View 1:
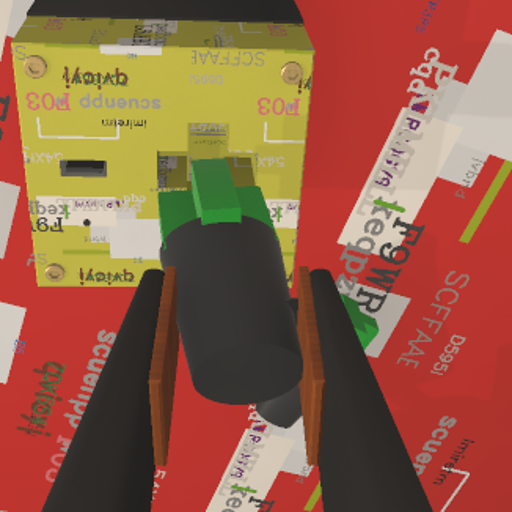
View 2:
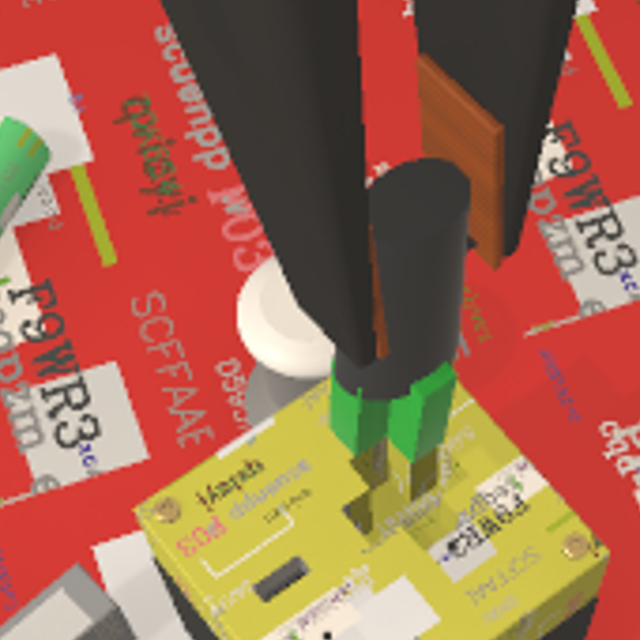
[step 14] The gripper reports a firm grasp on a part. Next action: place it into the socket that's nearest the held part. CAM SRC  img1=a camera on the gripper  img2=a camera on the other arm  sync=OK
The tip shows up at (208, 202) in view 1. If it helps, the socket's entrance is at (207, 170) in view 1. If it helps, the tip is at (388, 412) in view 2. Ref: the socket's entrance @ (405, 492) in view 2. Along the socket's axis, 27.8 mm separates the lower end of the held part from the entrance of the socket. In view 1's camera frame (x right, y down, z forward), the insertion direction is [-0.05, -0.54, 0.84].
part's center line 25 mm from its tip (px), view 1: (222, 260)
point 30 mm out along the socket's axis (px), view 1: (210, 224)
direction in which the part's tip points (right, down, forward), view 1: [-0.14, -0.56, 0.82]
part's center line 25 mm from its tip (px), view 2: (398, 338)
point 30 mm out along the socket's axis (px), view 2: (404, 422)
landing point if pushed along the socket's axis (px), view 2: (391, 478)
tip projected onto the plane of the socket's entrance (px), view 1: (206, 154)
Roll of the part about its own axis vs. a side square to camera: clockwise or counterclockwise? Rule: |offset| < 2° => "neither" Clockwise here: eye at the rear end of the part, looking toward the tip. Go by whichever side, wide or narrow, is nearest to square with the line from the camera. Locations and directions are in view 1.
clockwise
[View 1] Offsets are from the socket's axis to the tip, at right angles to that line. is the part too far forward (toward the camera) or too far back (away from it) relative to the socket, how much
too far forward, 5 mm
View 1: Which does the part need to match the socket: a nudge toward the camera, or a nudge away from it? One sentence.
It needs a nudge away from the camera.
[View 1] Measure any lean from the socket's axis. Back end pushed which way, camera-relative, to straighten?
Toward the camera.
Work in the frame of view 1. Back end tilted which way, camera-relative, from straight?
Away from the camera.
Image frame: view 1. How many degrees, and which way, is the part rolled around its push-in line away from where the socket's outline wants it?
2° counterclockwise.
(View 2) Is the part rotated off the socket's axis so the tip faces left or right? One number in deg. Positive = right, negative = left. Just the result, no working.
-5
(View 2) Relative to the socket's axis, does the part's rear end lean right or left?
right
